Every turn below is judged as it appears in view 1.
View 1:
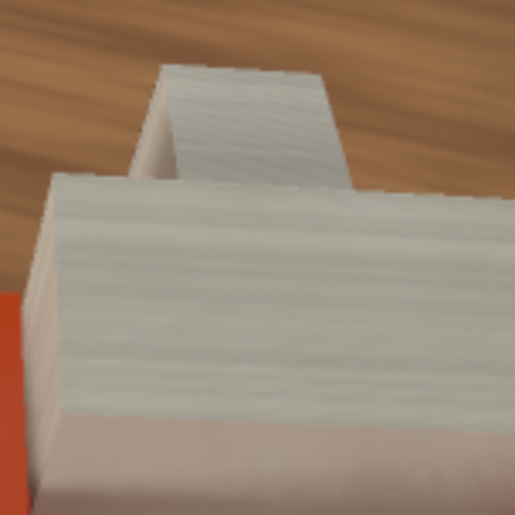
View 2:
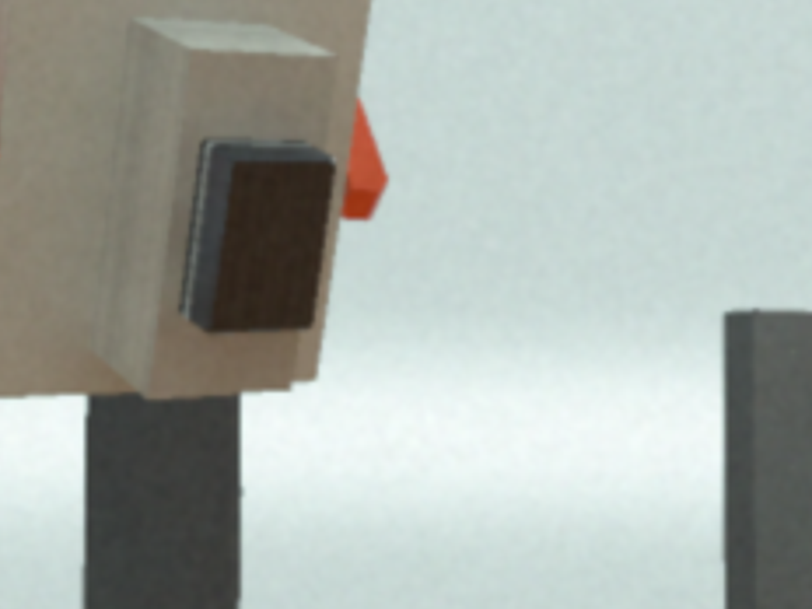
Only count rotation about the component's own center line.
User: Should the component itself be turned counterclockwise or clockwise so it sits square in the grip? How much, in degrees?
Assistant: counterclockwise, 4 deg
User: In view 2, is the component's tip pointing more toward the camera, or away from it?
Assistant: toward
